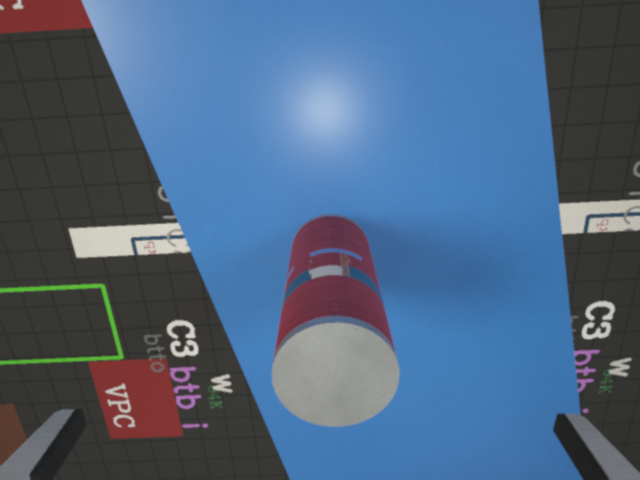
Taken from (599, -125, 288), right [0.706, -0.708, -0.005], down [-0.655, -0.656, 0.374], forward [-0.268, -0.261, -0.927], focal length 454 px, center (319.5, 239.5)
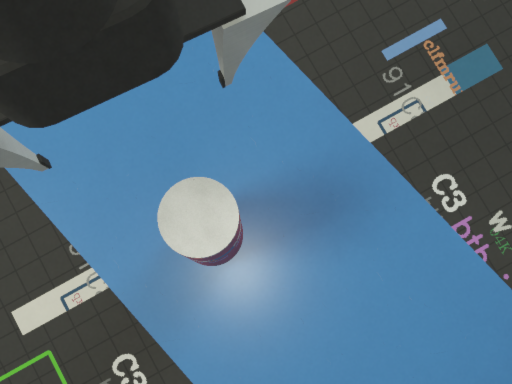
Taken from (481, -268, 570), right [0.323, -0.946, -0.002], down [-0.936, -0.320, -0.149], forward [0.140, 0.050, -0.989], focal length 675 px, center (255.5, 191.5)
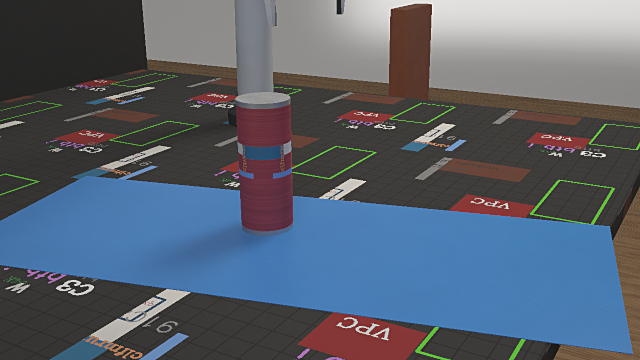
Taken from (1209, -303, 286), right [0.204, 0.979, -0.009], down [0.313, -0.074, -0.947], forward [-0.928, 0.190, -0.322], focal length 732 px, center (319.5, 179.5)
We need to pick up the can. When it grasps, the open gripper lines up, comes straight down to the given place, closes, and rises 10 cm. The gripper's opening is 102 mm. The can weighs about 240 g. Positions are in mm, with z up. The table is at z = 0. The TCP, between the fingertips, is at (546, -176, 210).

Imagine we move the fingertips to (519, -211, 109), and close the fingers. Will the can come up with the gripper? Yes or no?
Yes

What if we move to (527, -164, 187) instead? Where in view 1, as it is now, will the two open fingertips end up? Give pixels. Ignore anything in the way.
(48, 370) and (426, 373)

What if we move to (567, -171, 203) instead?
(138, 326) and (606, 330)

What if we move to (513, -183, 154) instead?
(124, 362) and (409, 365)

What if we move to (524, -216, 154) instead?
(215, 397) and (491, 400)
